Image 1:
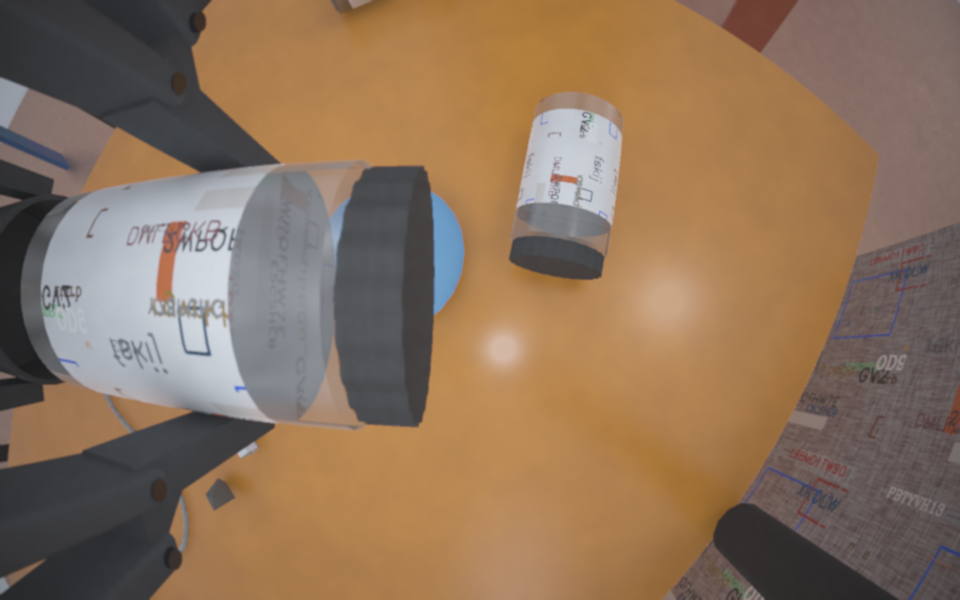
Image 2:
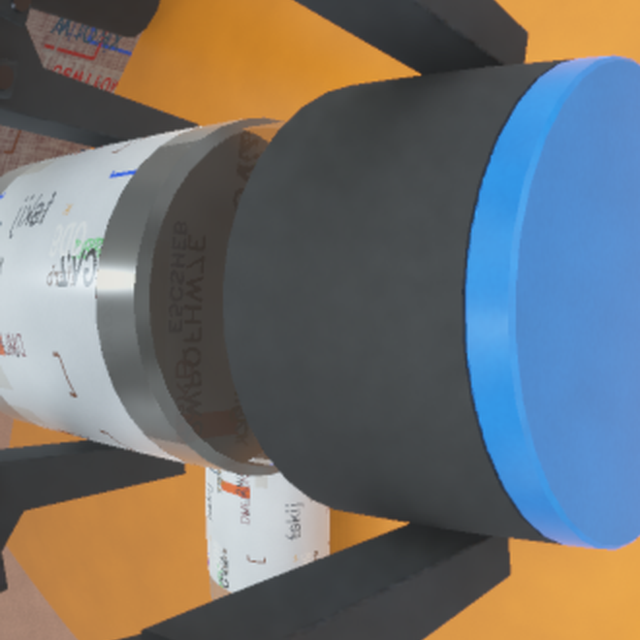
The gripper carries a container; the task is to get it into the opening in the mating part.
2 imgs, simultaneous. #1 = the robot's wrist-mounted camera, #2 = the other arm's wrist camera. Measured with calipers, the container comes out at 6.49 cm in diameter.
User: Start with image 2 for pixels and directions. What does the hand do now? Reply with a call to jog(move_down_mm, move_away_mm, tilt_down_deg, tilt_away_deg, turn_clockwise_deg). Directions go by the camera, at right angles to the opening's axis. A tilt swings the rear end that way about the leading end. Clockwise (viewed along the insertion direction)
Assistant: jog(0.0, 0.0, 0, 0, 0)
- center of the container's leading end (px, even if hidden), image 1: (92, 290)
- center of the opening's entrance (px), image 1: (55, 289)
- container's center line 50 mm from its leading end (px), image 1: (195, 292)
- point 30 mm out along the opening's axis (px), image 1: (98, 290)
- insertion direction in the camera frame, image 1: [-1.00, -0.02, -0.02]
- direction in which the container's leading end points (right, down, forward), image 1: [-1.00, -0.02, -0.02]
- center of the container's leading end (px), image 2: (275, 297)
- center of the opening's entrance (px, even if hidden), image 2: (375, 298)
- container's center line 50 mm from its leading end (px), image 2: (138, 295)
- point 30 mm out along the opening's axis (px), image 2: (262, 297)
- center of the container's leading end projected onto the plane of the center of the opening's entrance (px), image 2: (375, 298)
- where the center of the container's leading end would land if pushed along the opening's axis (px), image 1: (55, 289)
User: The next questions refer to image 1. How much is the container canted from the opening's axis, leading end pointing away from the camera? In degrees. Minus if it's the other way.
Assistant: 0
